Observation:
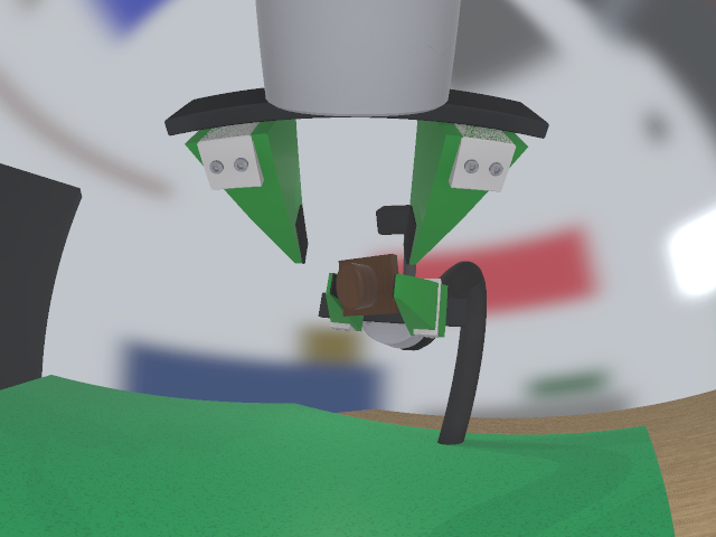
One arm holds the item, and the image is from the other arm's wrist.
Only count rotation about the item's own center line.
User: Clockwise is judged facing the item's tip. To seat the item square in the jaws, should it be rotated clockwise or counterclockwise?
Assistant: Clockwise
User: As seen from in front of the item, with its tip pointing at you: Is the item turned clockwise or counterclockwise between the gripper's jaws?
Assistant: Counterclockwise
